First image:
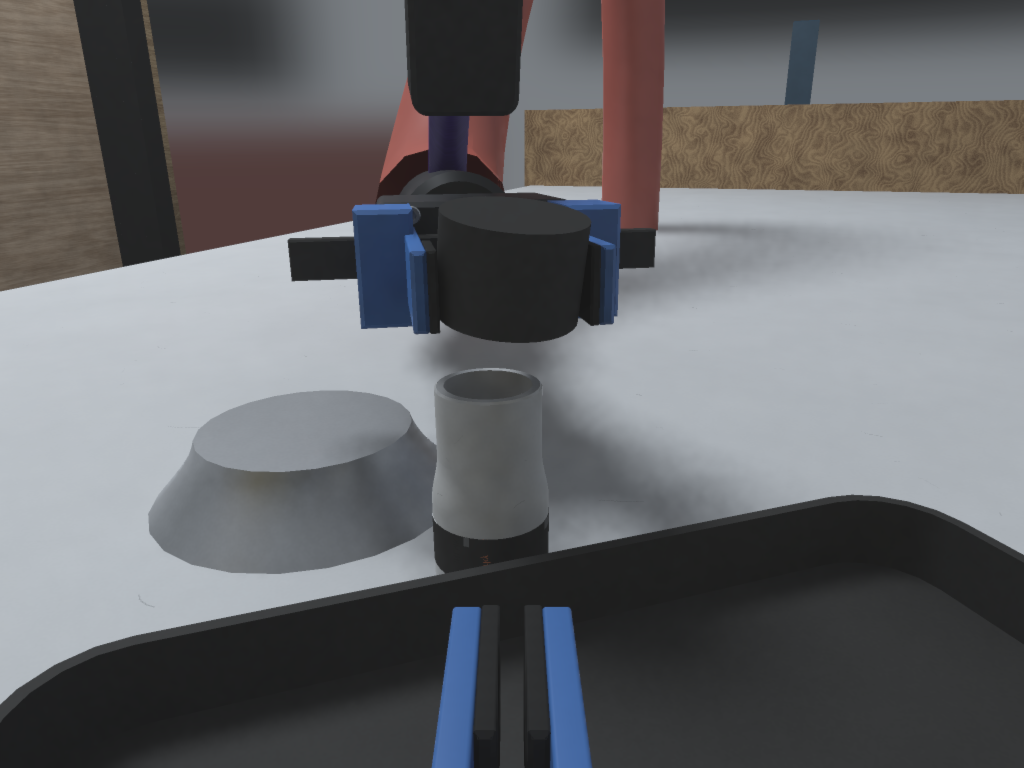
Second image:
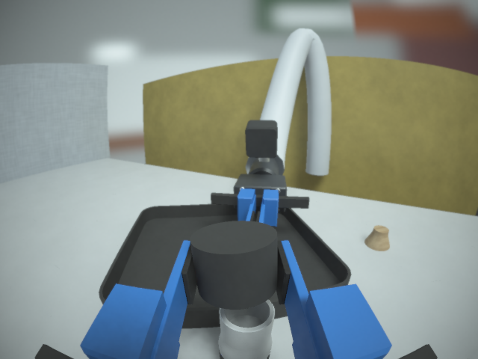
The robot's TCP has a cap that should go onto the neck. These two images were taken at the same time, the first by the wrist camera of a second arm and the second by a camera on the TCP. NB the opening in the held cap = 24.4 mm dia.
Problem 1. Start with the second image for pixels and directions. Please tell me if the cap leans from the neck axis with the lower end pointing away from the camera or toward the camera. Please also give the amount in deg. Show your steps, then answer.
If it were straight, the cap would be seen about 47° from end-on
It's seen about 55° from end-on
Its top leans 55 - 47 = 8° away from the camera, so its lower end points toward the camera
So: toward, 8 deg
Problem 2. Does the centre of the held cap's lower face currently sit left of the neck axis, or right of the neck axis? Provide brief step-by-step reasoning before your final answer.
Lower end at (237, 284), neck at (247, 310)
Gap along the axis ≈ 14.7 mm
Pushed straight on, it lands at (237, 309)
Its miss has a component of 9.8 px left
Scale that way ≈ 2.47 px/mm
Offset = 9.8 / 2.47 = 4.0 mm
So: left
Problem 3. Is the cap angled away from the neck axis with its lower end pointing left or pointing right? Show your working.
Lower end at (237, 284)
20 mm back along its center line: (233, 236)
If it were straight, that would be at (237, 239)
The difference has a component of 4.8 px left
At about 3.04 px/mm, that's 4.8 / 3.04 = 1.6 mm
Its top leans asin(1.6 / 20) = 5° that way, so its lower end points right
So: right
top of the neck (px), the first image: (488, 384)
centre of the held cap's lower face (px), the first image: (506, 314)
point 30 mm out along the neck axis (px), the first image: (485, 239)
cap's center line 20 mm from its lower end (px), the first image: (515, 216)
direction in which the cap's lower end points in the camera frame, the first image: [-0.09, 0.89, 0.44]
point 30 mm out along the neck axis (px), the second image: (249, 252)
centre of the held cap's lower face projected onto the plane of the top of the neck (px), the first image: (507, 383)
